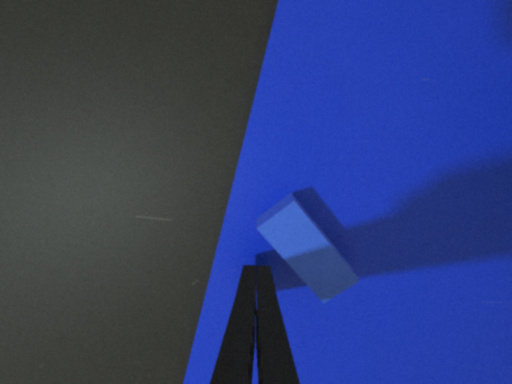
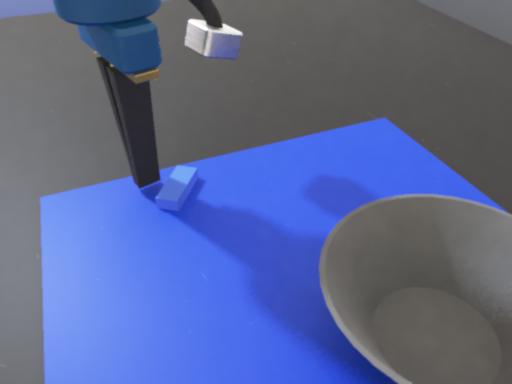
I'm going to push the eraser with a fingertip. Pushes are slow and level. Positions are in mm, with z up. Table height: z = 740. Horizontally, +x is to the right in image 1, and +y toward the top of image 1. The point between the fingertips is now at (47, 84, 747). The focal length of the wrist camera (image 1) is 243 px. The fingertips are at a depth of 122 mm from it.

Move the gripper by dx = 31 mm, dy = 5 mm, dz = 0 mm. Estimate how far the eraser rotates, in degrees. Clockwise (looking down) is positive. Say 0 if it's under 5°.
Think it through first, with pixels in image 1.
The push goes from (256, 284) to (319, 276).
In image 1, it goes mostly right.
The center of mass is at (307, 249).
The push's line passes below the center of mass.
Pushing right, below the center of mass, turns it counterclockwise.
Answer: -33

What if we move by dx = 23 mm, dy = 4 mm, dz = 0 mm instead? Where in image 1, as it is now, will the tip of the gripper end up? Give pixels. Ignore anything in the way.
(302, 277)

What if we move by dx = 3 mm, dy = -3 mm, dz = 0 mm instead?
(263, 289)
